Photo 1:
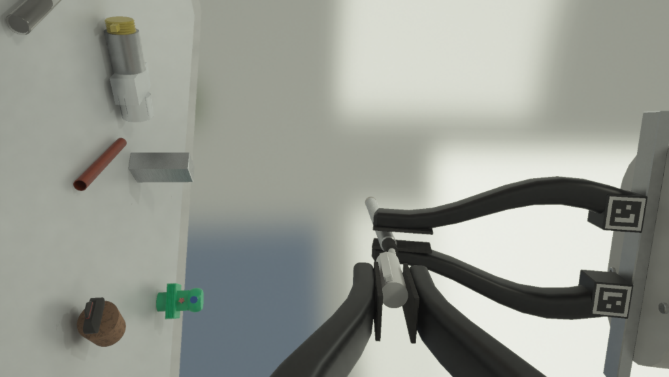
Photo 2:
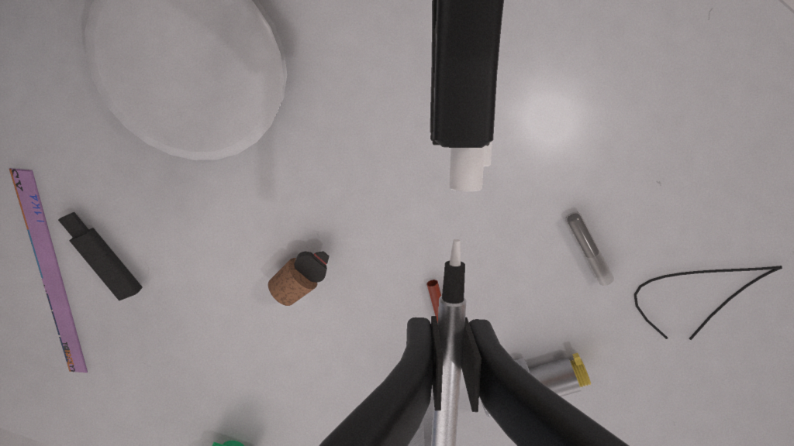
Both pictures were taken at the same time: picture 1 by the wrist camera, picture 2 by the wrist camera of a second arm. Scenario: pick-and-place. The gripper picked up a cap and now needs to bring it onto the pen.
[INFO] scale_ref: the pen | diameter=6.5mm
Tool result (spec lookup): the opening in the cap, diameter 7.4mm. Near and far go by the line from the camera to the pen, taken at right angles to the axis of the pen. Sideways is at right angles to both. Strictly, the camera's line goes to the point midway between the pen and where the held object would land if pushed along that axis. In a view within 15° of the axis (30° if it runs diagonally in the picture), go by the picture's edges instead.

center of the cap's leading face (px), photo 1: [387, 262]
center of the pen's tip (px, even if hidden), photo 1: [393, 256]
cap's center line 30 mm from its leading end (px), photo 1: [393, 294]
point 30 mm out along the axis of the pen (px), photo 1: [405, 283]
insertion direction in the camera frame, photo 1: [0.00, -0.16, 0.99]
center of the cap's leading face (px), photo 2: [465, 188]
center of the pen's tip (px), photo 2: [456, 240]
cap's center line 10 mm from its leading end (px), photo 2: [467, 153]
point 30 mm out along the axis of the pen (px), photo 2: [463, 134]
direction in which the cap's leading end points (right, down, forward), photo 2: [-0.01, 0.96, 0.27]
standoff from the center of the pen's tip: 14.0 mm
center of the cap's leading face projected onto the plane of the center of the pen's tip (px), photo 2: [462, 234]
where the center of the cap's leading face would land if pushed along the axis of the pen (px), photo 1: [383, 251]

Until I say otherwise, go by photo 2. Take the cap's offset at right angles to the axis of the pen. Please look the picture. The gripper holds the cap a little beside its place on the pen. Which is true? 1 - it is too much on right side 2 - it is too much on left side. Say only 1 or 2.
1

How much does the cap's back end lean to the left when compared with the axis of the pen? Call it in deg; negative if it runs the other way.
1.3

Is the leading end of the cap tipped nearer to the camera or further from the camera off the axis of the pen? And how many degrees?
nearer, 2.8°

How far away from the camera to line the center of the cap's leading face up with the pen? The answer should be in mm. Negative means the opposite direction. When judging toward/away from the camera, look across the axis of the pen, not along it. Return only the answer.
-5.0

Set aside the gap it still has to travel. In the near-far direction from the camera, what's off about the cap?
It's too far from the camera.

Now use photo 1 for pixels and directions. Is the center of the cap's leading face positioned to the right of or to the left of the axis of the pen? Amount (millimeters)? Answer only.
left, 3.5 mm

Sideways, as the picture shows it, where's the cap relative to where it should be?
Too far left

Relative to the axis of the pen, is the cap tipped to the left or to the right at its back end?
left

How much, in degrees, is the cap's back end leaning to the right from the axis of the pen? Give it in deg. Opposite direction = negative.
-3.0
